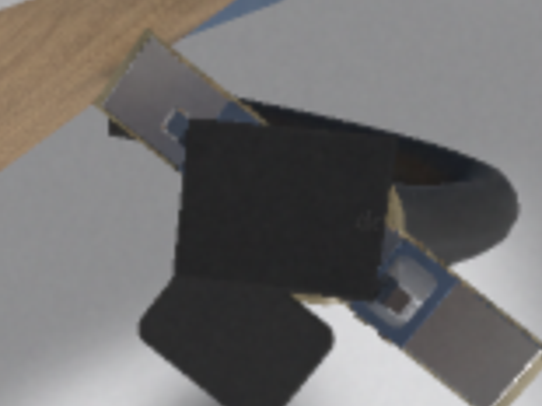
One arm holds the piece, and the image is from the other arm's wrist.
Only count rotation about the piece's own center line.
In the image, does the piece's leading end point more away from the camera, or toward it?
toward
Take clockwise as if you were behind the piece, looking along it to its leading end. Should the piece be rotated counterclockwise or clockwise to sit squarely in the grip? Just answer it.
counterclockwise
